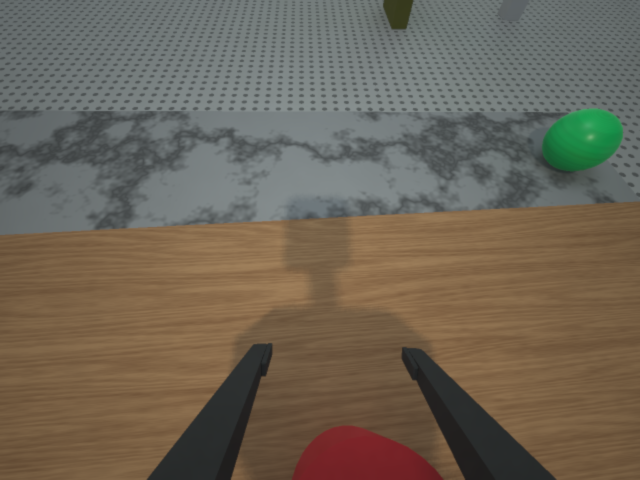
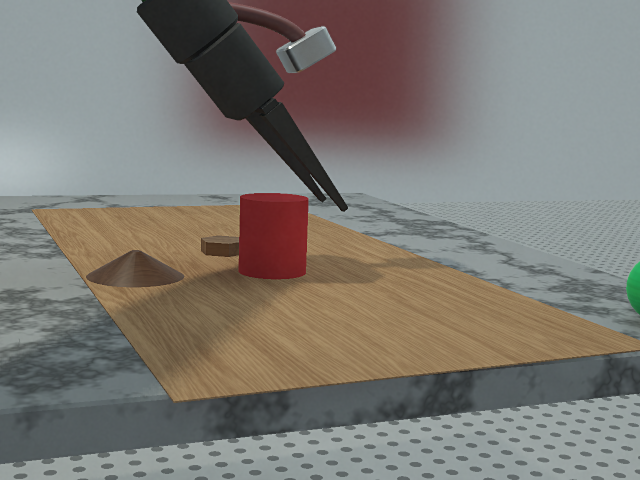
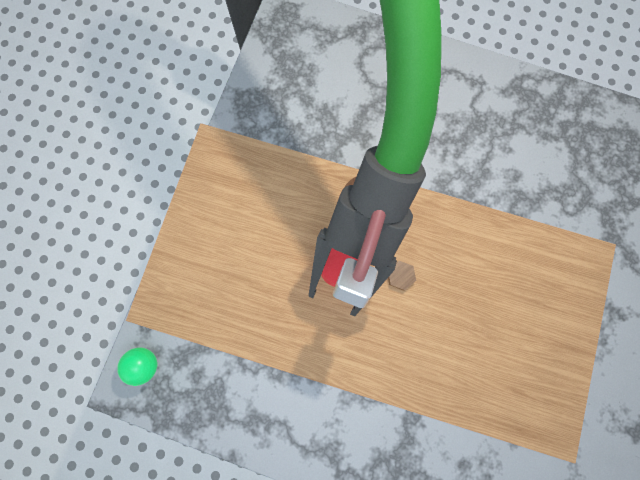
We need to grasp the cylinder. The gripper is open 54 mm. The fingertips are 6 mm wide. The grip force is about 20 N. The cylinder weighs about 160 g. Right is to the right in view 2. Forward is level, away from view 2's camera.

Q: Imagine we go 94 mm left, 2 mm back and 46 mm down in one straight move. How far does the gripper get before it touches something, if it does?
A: About 16 mm
